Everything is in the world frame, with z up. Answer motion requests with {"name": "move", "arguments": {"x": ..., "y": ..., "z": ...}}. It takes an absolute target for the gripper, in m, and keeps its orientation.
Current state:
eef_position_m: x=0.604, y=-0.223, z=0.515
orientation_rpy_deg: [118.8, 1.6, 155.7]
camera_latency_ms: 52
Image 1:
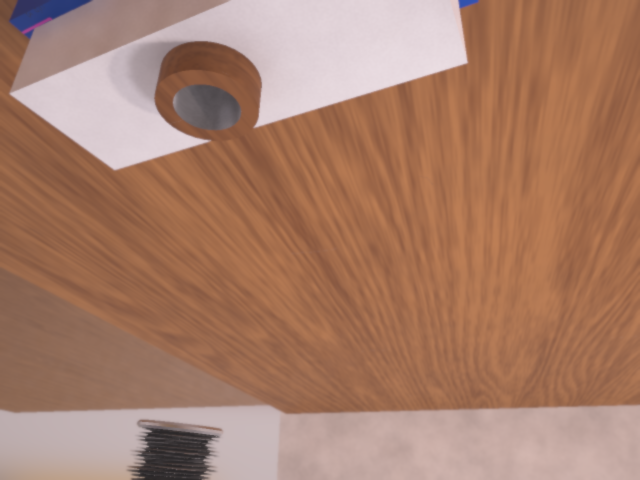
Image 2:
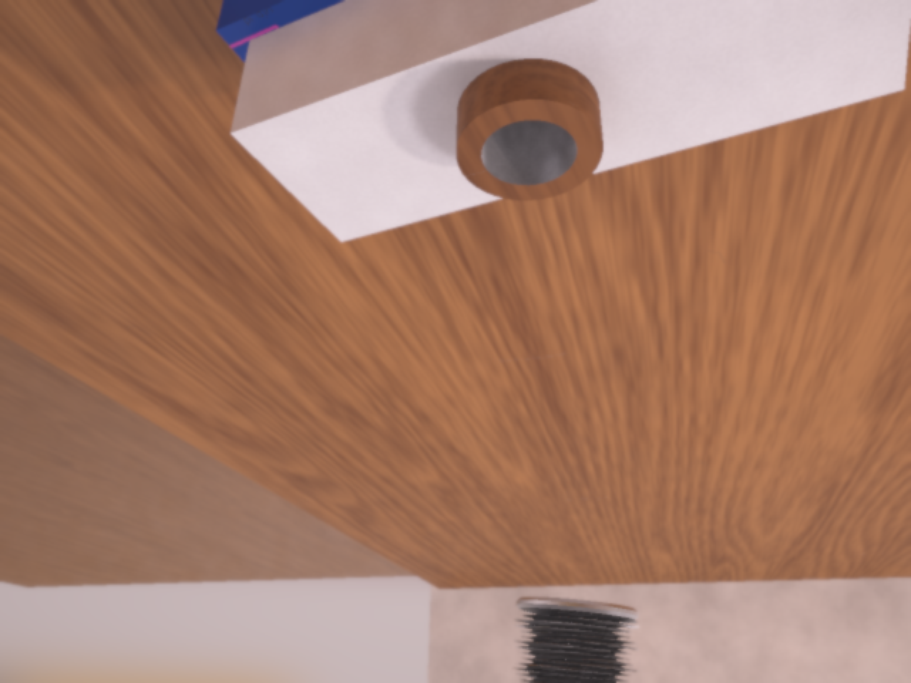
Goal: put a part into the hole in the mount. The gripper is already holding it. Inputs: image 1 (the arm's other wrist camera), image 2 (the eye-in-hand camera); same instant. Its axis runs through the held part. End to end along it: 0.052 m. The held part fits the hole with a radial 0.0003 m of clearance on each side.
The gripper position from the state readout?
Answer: x=0.604, y=-0.223, z=0.515

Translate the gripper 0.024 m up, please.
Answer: {"name": "move", "arguments": {"x": 0.604, "y": -0.223, "z": 0.539}}

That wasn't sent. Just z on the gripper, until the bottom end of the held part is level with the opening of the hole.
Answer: {"name": "move", "arguments": {"x": 0.604, "y": -0.223, "z": 0.436}}
